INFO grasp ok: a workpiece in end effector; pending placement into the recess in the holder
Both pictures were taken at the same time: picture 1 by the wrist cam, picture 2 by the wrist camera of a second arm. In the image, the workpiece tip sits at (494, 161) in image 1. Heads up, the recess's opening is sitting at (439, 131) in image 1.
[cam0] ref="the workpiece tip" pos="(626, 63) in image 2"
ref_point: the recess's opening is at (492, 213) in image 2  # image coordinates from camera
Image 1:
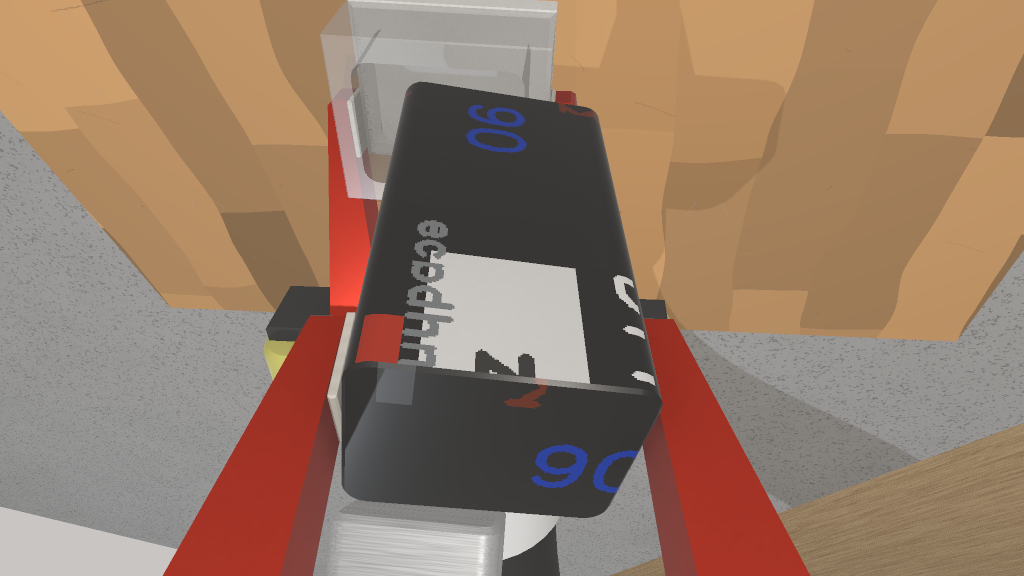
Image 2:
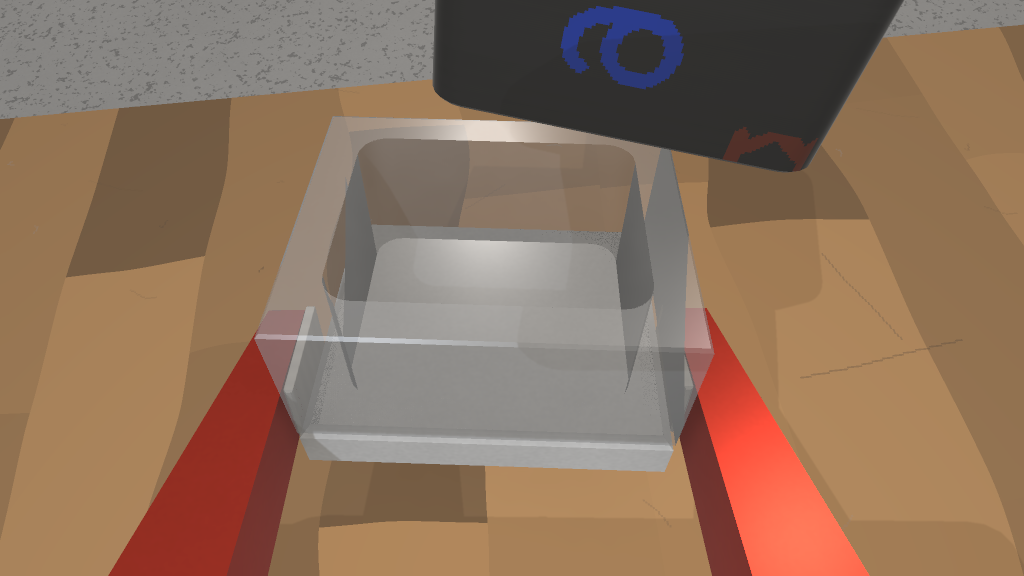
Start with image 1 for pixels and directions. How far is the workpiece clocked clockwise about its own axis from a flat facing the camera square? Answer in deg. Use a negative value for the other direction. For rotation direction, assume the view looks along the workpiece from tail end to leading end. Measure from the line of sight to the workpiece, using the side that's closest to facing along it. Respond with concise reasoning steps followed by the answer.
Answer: Across its leading end, its midline runs from (403, 148) to (581, 173)
Square to the camera, that would run from (403, 159) to (584, 162)
So it's rolled about 8° clockwise
Answer: 8
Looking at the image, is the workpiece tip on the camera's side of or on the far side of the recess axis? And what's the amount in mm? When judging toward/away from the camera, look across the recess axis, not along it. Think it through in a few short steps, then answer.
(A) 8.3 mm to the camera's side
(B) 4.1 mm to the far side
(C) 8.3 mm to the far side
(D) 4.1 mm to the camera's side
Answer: Image 1: leading end at (494, 161), recess at (439, 131)
Image 2: leading end at (626, 63), recess at (492, 213)
Let g be the gap along the axis, d the offset away from image 1's camera, and s the offset to the right in image 1
s ≈ 13.5 mm
In image 1 it looks 1.8 mm out along the axis: 0.51 g + 0.86 d - 0.07 s = 1.8
In image 2 it looks 17.0 mm out along the axis: 0.74 g - 0.64 d - 0.2 s = 17.0
Solving: g = 19.4 mm, d = -8.3 mm
Answer: A
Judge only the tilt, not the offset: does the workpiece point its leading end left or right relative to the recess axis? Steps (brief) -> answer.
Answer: Leading end at (494, 161)
50 mm back along its center line: (492, 331)
If it were straight, that would be at (460, 329)
The difference has a component of 31.6 px right
At about 6.35 px/mm, that's 31.6 / 6.35 = 5.0 mm
Its tail end leans asin(5.0 / 50) = 6° that way, so its leading end points left
Answer: Left
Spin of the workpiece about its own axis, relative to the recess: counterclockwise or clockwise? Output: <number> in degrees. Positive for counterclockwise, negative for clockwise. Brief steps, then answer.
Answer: Across its leading end, its midline runs from (403, 148) to (581, 173)
Matched to the recess, that would run from (403, 159) to (584, 162)
So it's rolled about 8° clockwise
Answer: -8
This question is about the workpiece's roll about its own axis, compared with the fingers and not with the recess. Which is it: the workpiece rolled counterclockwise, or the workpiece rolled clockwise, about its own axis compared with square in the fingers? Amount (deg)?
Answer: 8 degrees clockwise
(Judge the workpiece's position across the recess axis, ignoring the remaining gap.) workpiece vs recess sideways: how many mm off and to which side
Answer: 13.5 mm, right
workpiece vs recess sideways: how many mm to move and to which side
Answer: 13.5 mm, left
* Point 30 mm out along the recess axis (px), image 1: (415, 203)
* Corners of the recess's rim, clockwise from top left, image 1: (348, 61), (525, 72), (520, 192), (365, 181)
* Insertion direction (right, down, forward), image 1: [0.09, -0.68, 0.73]
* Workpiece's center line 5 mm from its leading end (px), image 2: (638, 21)
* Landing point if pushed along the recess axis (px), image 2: (605, 193)
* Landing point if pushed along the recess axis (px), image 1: (503, 117)
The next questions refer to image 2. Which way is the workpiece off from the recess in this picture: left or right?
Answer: right
